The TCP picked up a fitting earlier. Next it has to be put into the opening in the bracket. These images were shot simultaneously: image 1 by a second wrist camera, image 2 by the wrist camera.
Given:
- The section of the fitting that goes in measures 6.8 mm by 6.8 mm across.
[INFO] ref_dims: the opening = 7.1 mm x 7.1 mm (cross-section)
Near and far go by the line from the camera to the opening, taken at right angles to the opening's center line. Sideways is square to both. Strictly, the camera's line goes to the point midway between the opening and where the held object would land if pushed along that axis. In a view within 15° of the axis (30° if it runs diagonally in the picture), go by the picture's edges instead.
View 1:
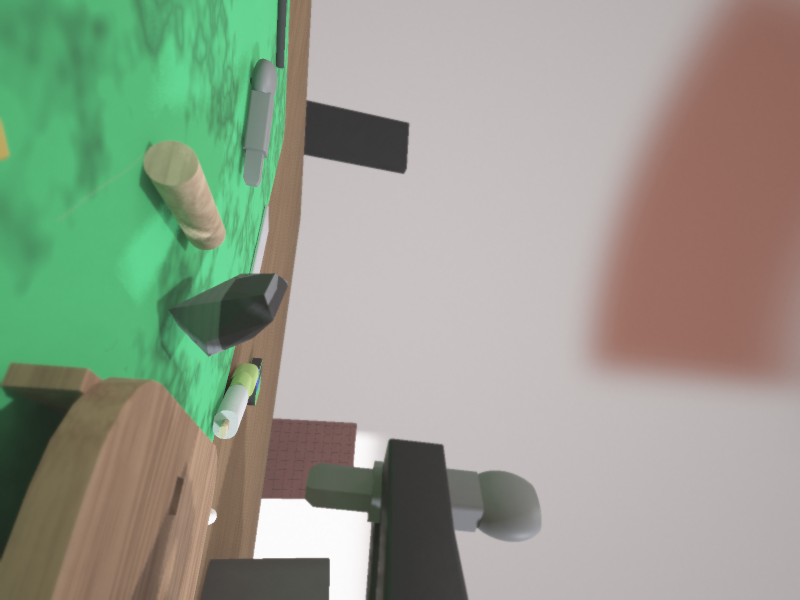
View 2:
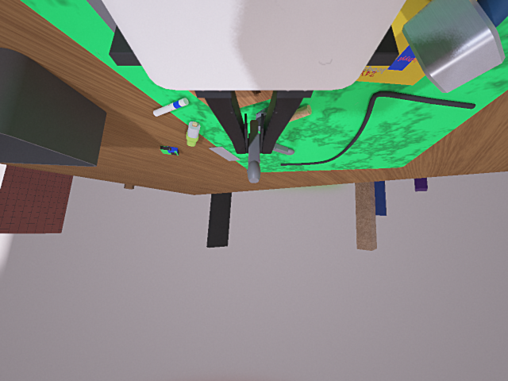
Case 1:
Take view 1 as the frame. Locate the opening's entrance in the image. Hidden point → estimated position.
[176, 496]
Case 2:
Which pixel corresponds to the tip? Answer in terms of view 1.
[307, 483]
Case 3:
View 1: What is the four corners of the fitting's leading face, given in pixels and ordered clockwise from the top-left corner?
[309, 468], [308, 481], [304, 499], [305, 486]
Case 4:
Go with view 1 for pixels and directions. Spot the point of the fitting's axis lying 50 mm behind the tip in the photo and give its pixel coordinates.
[516, 505]
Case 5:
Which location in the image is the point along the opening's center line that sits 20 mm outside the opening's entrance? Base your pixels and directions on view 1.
[276, 497]
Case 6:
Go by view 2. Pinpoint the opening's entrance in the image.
[256, 91]
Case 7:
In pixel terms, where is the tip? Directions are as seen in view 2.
[254, 121]
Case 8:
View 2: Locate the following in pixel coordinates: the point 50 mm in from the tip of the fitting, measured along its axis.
[254, 175]
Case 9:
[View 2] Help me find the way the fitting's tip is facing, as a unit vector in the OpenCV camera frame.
[0.00, -0.96, 0.28]
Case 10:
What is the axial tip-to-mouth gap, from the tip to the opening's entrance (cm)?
2.65 cm
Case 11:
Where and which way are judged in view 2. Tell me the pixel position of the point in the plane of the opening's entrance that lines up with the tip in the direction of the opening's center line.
[255, 93]
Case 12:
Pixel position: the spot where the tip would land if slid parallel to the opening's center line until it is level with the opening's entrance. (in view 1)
[182, 481]
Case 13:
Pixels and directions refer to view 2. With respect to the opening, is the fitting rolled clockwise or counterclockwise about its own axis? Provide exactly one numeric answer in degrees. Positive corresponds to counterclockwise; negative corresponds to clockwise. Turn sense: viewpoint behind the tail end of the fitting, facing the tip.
-32
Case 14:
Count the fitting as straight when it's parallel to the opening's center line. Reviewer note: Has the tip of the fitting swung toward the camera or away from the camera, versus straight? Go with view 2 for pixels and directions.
The tip has swung 7° away from the camera.
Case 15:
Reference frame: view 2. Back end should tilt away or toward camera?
away
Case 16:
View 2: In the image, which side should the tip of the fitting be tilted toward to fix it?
Right
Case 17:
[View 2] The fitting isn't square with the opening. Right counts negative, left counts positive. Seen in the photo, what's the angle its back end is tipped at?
-3°
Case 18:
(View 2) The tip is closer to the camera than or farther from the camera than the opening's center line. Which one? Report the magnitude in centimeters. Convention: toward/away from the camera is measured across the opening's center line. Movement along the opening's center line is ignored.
Farther, 0.36 cm
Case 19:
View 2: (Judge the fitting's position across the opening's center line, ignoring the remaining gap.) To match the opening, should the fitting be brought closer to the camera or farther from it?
Closer
